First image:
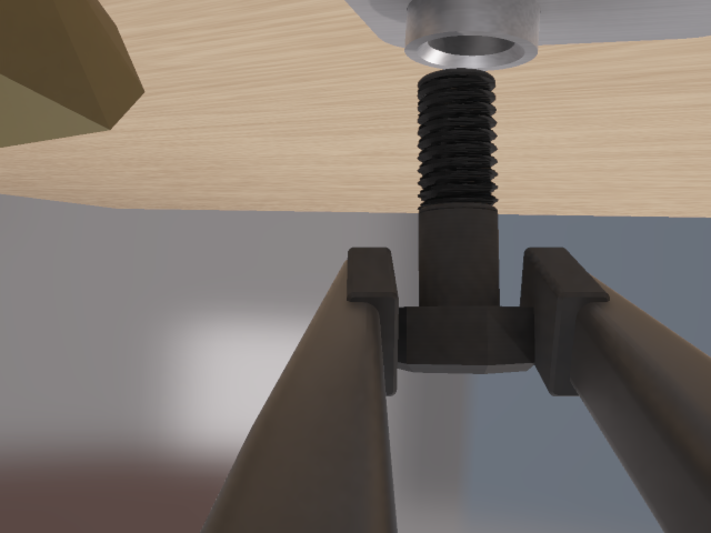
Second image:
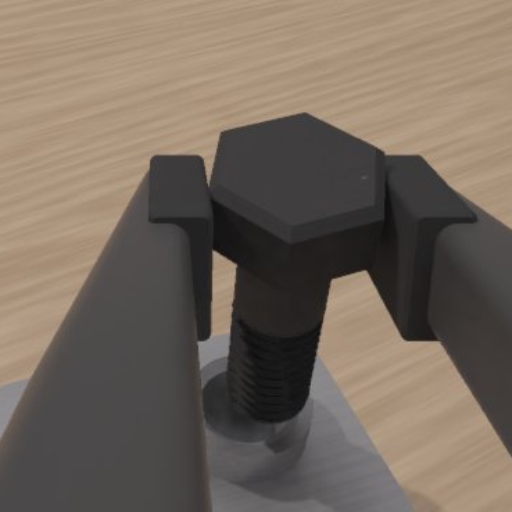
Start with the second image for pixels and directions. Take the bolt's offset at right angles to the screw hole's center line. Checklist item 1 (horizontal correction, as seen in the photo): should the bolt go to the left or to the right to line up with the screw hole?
Left
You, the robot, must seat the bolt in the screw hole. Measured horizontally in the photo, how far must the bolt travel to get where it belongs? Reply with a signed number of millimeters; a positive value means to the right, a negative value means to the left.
-3 mm
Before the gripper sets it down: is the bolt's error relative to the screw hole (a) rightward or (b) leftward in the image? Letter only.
a
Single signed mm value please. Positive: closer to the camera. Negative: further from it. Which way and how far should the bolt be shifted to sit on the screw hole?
-2
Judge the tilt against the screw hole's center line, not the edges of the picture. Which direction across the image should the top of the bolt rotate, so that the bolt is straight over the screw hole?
Right
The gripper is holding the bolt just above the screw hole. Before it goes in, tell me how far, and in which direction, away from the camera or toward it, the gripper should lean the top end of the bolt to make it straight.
5.4 degrees, away from the camera
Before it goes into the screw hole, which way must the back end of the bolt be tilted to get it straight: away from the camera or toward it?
The back end must be tilted 5.4° away from the camera.
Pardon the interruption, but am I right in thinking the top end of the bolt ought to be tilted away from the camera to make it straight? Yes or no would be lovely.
Yes
